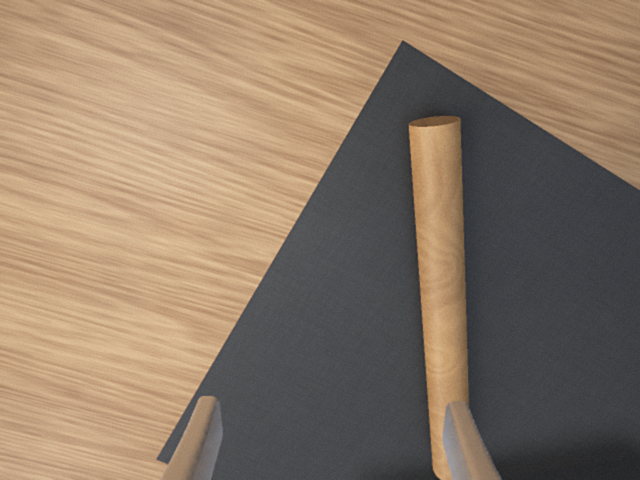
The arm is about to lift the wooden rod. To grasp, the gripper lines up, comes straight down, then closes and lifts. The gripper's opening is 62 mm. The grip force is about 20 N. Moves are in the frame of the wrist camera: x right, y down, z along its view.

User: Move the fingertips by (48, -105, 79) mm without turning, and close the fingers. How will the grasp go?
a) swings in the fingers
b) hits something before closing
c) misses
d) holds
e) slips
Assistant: d

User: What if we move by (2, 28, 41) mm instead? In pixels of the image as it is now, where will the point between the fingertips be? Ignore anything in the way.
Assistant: (335, 454)

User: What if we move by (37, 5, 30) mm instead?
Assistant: (438, 402)

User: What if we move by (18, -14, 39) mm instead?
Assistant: (380, 338)
